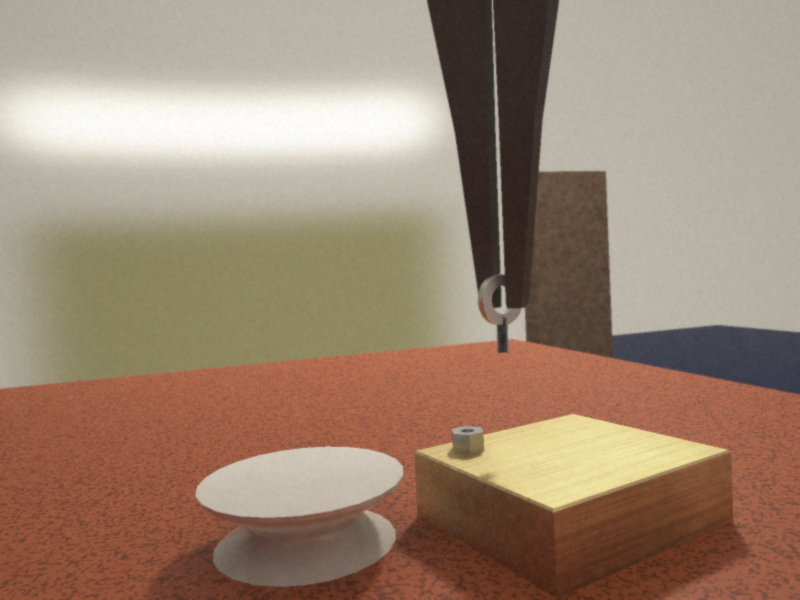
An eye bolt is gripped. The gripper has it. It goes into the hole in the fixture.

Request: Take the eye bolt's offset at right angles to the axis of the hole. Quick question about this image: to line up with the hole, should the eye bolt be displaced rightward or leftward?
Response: It should be displaced leftward.

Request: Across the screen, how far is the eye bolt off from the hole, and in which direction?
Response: 12.8 mm to the right

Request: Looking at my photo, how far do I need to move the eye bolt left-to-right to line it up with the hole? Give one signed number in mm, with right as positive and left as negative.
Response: -12.8 mm

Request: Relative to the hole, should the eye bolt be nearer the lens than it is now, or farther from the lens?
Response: Nearer

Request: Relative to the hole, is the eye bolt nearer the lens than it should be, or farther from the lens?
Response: Farther

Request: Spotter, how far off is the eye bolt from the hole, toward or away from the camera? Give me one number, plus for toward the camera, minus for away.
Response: -5.6 mm
